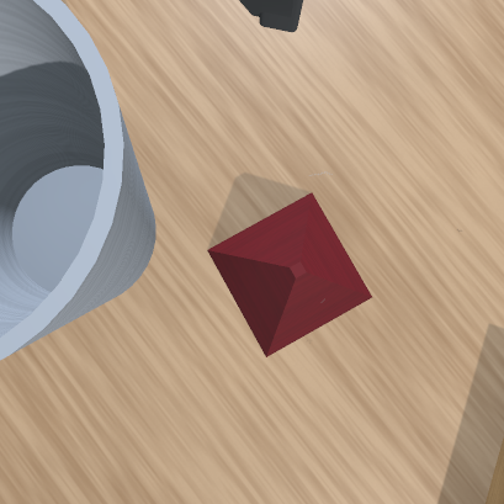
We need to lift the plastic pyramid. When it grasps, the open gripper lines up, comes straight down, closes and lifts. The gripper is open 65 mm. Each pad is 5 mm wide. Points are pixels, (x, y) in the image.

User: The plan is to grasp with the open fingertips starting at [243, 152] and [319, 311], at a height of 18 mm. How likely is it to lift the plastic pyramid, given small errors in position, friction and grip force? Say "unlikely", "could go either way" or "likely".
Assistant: could go either way
